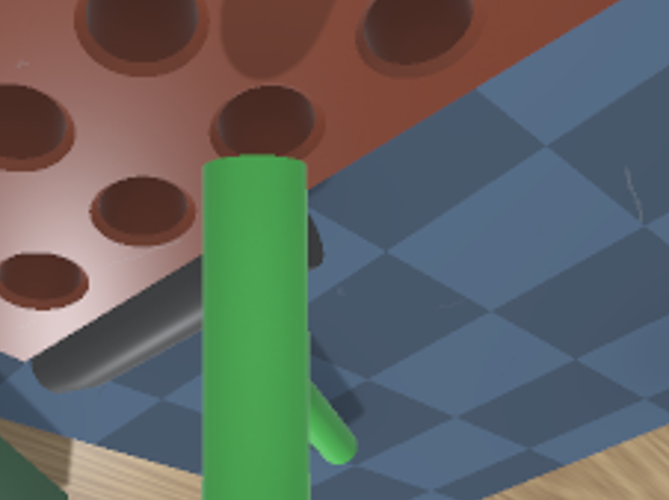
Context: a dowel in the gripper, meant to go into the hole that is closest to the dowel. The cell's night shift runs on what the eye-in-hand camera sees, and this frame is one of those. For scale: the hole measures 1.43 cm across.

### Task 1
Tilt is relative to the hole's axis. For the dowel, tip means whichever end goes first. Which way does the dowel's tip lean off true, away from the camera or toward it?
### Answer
Toward
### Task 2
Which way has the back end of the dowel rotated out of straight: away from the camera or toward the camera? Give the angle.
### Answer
Away from the camera, 32°
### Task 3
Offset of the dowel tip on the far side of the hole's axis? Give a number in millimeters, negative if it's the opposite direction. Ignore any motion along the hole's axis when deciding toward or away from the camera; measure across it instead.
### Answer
-4.4
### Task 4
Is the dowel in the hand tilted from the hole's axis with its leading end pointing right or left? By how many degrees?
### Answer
8 deg right
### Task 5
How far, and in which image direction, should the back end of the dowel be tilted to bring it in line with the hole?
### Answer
8° to the right
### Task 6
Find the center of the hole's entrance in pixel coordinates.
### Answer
(267, 130)
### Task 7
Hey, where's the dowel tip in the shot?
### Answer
(254, 167)
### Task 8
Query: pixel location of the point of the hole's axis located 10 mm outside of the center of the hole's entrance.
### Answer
(275, 180)
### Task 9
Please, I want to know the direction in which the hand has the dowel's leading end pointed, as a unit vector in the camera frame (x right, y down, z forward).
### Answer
[0.00, -0.99, 0.11]
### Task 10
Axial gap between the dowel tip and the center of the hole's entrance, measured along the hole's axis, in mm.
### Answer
11.2 mm
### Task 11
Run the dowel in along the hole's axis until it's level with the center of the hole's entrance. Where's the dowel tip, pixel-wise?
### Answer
(247, 110)
